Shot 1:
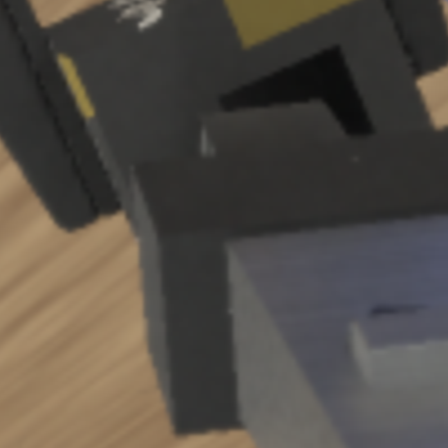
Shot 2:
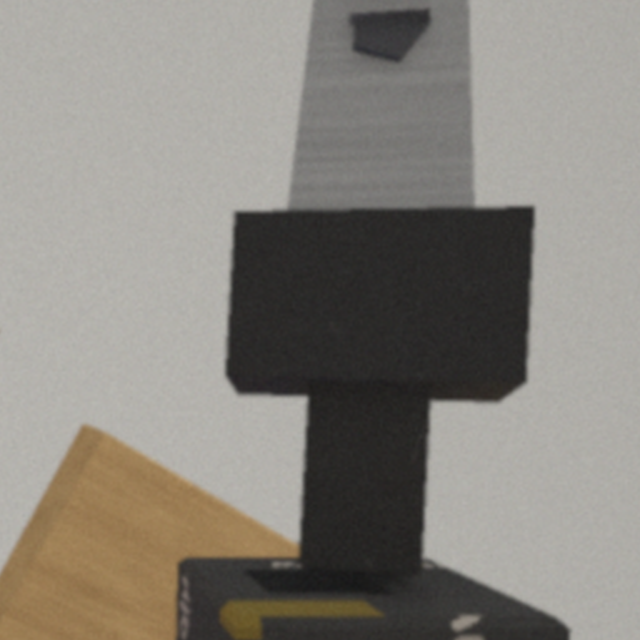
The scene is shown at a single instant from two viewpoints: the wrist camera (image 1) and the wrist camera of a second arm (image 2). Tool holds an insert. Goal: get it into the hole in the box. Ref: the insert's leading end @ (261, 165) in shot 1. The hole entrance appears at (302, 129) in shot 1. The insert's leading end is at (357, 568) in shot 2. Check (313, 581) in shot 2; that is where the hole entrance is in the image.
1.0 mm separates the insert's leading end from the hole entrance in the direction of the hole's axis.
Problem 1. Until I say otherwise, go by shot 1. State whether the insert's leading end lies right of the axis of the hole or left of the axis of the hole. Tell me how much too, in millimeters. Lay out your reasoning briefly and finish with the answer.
Tip at (261, 165), hole at (302, 129)
Gap along the axis ≈ 1.0 mm
Pushed straight in, it lands at (259, 162)
Its miss has a component of 41.7 px left
Scale that way ≈ 10.88 px/mm
Offset = 41.7 / 10.88 = 3.8 mm
So: Left, 3.8 mm
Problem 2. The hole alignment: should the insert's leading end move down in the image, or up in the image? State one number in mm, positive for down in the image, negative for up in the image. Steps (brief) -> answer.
Tip at (261, 165), hole at (302, 129)
Gap along the axis ≈ 1.0 mm
Pushed straight in, it lands at (259, 162)
Its miss has a component of 33.5 px down in the image
Scale that way ≈ 10.72 px/mm
Offset = 33.5 / 10.72 = 3.1 mm
So: -3.1
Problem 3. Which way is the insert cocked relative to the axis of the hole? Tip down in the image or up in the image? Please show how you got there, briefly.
Tip at (261, 165)
50 mm back along its center line: (401, 412)
If it were straight, that would be at (404, 308)
The difference has a component of 106.0 px down in the image
At about 14.57 px/mm, that's 106.0 / 14.57 = 7.3 mm
Its rear end leans asin(7.3 / 50) = 8° that way, so its tip points up in the image
So: Up
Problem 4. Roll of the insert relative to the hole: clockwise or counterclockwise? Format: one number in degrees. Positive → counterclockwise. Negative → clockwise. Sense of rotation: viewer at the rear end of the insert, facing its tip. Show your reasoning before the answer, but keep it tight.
Across its tip, its midline runs from (202, 172) to (321, 158)
Matched to the hole, that would run from (206, 188) to (317, 141)
So it's rolled about 17° clockwise
So: -17
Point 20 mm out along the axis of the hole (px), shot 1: (354, 171)
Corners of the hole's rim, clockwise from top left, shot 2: (240, 569), (353, 569), (395, 594), (269, 593)
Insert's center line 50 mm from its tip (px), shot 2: (383, 80)
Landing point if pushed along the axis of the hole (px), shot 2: (356, 578)
